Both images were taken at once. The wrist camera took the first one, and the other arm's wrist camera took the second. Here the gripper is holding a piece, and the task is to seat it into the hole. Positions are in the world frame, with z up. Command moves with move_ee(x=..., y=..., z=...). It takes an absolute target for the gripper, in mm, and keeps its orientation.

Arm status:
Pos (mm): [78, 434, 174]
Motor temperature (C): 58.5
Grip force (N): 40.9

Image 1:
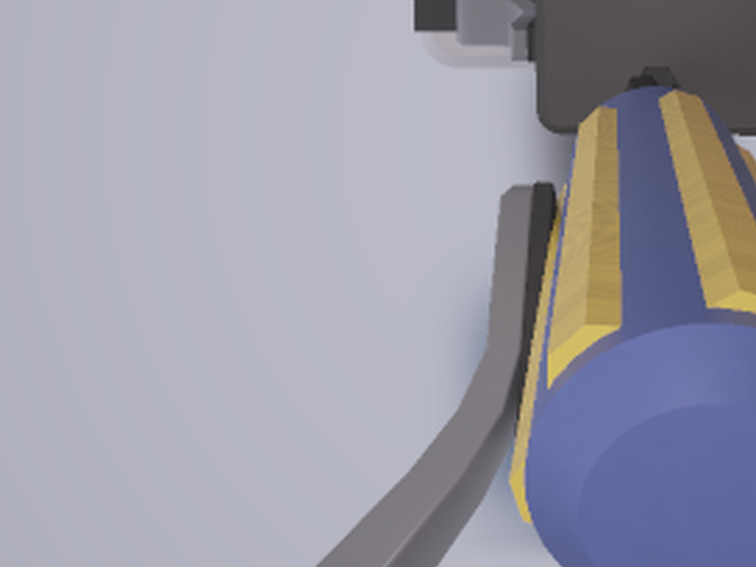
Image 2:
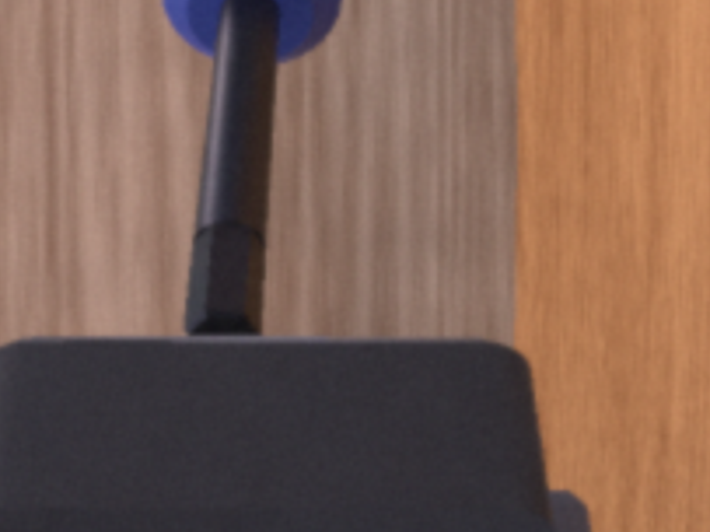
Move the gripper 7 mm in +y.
move_ee(x=78, y=441, z=174)
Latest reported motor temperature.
58.5 C
